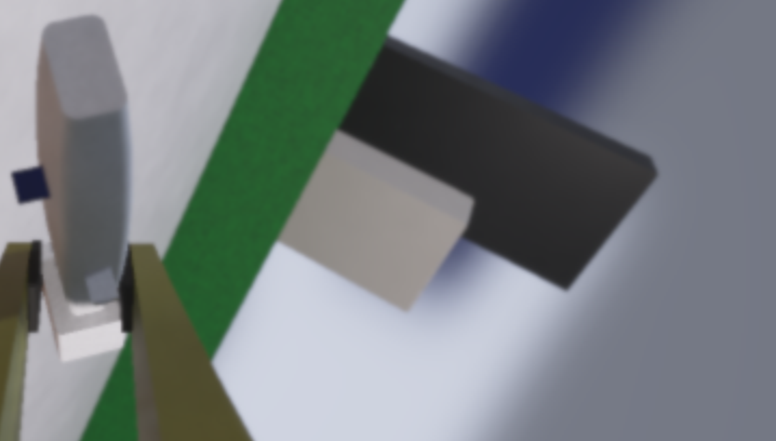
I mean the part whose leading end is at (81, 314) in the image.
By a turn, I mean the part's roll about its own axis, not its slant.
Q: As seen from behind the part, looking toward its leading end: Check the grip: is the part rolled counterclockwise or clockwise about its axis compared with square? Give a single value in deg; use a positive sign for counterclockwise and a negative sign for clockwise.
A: 14.4

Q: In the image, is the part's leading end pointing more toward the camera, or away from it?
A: Away
